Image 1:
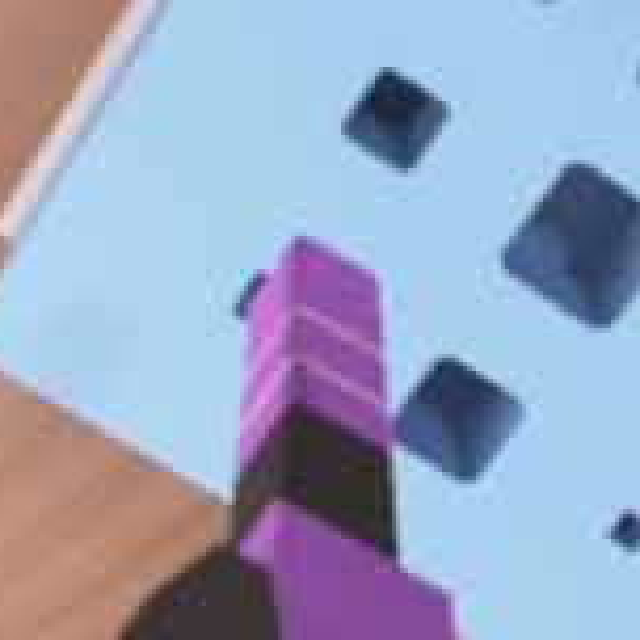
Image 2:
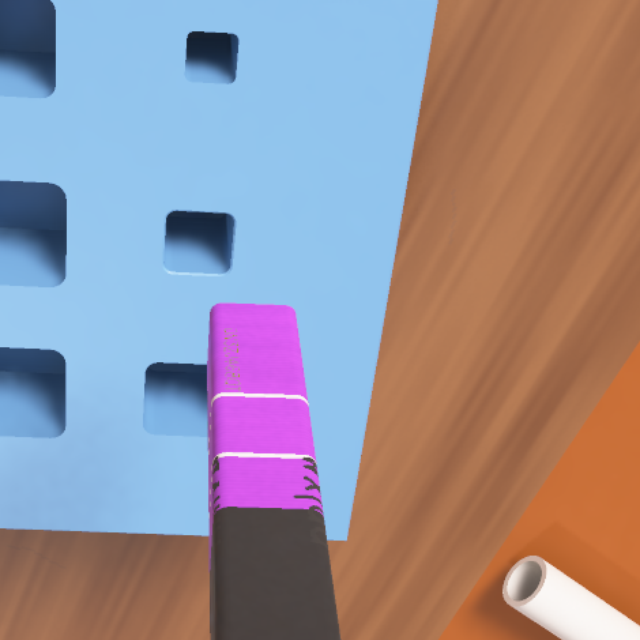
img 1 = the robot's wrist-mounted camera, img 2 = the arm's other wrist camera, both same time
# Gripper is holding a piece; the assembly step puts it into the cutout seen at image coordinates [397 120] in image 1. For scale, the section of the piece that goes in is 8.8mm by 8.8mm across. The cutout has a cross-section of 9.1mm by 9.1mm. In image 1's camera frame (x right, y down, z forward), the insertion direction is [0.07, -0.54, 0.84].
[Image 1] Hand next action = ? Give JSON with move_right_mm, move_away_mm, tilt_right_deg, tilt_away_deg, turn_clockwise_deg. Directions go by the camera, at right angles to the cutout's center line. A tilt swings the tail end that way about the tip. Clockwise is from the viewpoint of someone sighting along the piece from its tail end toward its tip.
{"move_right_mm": 8.6, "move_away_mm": -4.7, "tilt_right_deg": 0, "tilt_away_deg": -1, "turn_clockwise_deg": 1}
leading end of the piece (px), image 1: (314,293)
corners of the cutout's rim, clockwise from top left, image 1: (385,63), (457,109), (408,176), (337,131)
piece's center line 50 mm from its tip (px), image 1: (310,597)
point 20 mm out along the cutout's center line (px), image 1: (404,174)
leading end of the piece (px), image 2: (250,339)
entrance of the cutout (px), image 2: (198,243)
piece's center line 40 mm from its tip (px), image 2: (269,605)
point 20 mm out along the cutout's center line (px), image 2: (201,319)
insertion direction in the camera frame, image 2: [-0.02, -0.55, 0.83]
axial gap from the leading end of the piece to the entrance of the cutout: 39 mm
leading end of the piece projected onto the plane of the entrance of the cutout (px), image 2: (234,184)
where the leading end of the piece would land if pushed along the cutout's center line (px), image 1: (318,166)

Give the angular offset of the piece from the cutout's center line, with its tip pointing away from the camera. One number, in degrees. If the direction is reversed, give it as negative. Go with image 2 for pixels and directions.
1

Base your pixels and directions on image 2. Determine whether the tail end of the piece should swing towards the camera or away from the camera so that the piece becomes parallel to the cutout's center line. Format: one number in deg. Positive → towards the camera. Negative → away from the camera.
-1
